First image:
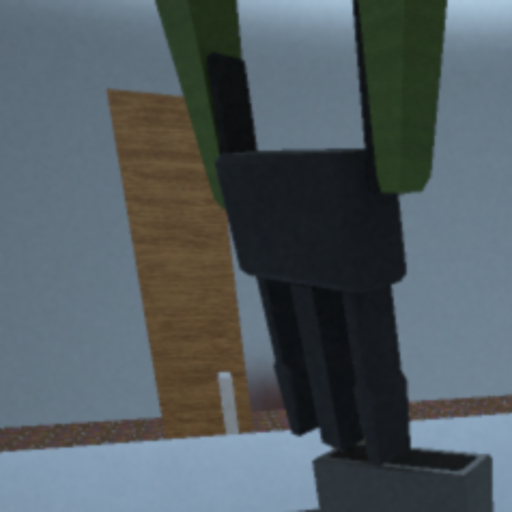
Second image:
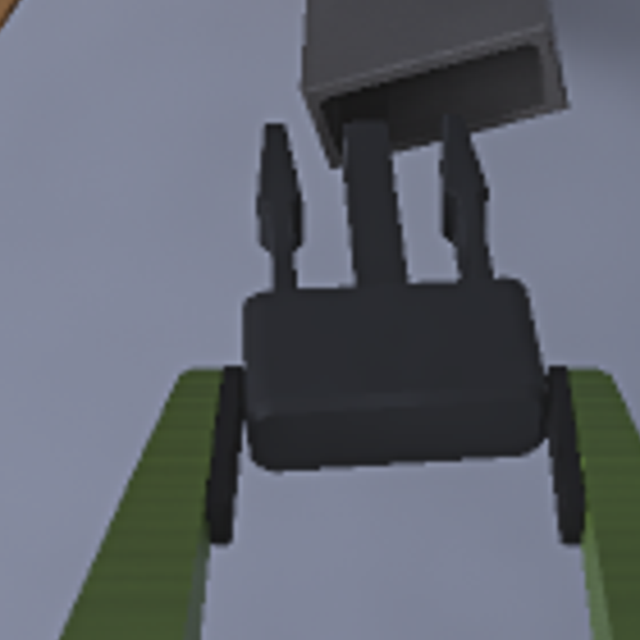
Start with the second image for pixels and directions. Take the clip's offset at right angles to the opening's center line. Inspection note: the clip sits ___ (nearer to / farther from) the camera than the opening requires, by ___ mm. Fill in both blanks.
Farther from, 4.1 mm
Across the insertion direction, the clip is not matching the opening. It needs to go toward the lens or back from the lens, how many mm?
Toward the lens, 4.1 mm.
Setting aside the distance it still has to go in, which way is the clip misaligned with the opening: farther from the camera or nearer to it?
Farther
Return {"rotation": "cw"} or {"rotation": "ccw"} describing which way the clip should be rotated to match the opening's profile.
{"rotation": "ccw"}
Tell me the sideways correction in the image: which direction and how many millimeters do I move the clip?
Right, 8.4 mm
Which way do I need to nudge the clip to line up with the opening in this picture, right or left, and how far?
Right, 8.4 mm
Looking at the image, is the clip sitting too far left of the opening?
Yes
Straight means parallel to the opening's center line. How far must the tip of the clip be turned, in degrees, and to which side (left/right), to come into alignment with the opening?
4 degrees, right
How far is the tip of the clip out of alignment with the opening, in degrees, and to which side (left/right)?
4 degrees, left
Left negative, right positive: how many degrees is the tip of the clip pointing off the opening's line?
-4°
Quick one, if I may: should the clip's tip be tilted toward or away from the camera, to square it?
Away
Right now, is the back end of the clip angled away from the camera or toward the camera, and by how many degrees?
Away from the camera, 7 degrees
